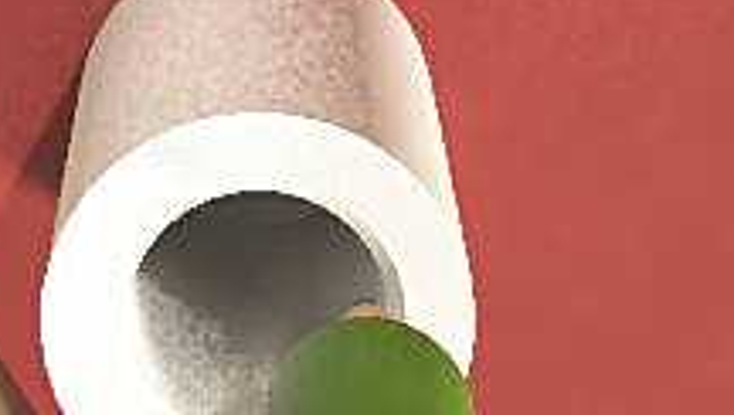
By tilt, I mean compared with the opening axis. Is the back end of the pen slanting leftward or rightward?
It slants leftward.
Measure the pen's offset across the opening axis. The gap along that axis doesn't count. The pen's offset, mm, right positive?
5.7 mm
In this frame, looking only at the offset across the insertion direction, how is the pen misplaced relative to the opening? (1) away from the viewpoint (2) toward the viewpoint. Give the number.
2
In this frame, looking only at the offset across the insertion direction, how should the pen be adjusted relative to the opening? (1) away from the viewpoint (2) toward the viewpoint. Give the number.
1
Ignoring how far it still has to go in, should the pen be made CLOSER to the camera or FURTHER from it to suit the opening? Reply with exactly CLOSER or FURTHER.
FURTHER
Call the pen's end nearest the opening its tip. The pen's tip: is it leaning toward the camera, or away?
away
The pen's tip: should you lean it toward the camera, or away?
toward
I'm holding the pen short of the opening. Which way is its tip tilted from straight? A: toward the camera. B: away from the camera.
B
